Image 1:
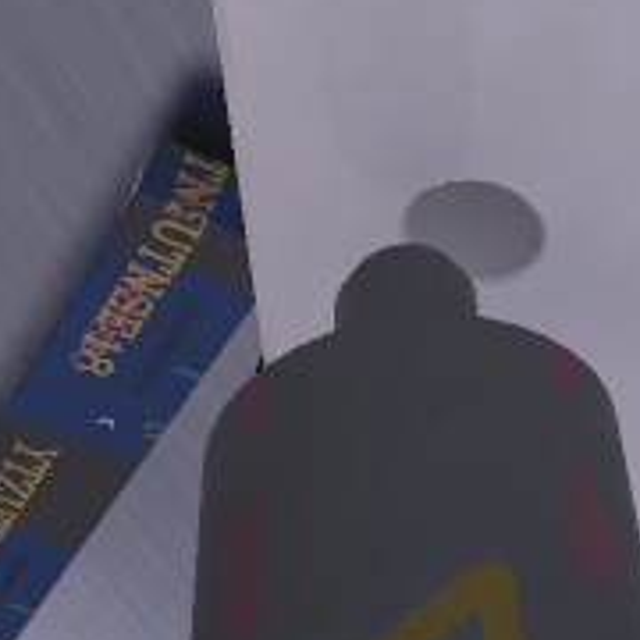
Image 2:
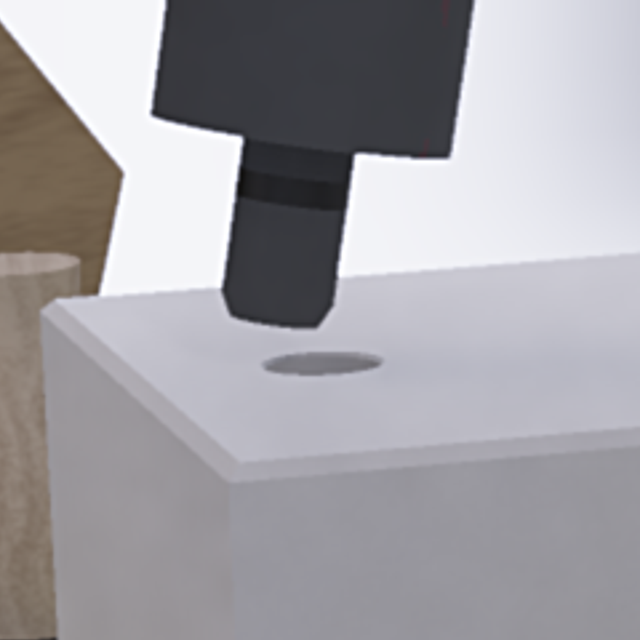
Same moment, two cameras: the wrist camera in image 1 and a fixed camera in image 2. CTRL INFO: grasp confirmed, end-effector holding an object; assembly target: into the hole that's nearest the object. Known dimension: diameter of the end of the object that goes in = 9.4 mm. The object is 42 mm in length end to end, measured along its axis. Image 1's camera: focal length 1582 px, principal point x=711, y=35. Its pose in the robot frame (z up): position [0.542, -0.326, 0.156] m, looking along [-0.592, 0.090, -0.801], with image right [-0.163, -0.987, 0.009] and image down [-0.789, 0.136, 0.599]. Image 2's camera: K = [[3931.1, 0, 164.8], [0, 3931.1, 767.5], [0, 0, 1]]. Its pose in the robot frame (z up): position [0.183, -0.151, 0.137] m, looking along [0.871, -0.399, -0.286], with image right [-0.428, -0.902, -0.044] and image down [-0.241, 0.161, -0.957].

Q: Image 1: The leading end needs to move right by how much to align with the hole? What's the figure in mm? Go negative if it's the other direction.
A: 4

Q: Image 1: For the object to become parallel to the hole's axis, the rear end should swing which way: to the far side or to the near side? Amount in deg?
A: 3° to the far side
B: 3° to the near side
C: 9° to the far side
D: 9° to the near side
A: A

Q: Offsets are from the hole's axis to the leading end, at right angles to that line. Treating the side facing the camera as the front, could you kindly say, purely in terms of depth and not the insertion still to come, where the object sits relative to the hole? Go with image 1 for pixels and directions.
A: Behind it

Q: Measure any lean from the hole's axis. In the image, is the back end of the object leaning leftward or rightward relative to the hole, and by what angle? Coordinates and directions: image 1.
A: Rightward, 11°

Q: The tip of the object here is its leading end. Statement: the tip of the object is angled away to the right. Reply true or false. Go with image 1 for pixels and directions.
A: false

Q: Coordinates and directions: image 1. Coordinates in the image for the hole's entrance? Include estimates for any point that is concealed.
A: x=473, y=234

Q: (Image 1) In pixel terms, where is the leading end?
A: x=405, y=283

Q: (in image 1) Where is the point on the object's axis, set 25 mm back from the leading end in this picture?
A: x=425, y=599

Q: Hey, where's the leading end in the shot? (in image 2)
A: x=273, y=321

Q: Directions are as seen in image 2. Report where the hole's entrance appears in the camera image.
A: x=322, y=363

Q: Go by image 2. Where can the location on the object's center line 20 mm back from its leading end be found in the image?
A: x=309, y=76

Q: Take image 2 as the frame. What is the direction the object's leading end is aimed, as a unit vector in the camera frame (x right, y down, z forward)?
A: [-0.14, 0.96, 0.23]

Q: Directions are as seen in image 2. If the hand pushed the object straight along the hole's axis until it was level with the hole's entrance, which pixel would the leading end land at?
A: x=275, y=369

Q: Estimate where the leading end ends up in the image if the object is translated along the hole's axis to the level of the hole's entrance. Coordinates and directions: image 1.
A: x=413, y=242
